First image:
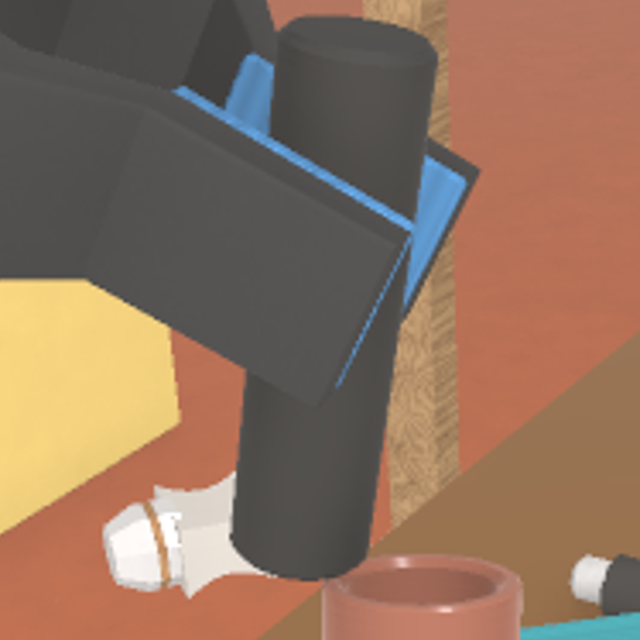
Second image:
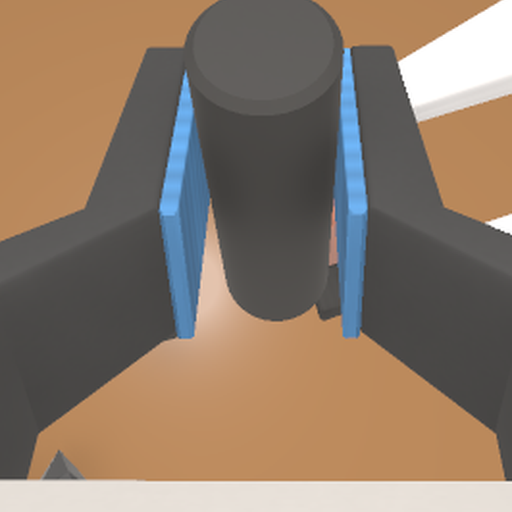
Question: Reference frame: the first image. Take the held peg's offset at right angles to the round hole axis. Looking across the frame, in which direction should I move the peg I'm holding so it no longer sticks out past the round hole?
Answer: To the right.
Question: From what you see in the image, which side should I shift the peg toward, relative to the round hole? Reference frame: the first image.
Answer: The right
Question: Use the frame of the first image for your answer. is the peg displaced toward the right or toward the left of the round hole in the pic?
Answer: toward the left
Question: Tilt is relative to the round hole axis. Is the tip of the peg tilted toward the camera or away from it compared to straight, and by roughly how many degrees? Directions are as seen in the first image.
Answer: Away from the camera, 14°
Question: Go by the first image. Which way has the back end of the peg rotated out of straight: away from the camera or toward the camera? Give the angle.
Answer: Toward the camera, 14°
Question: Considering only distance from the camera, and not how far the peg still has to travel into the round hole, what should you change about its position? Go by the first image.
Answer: Move it closer to the camera
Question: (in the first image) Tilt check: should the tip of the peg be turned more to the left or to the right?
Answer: right
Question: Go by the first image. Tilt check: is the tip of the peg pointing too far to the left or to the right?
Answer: left
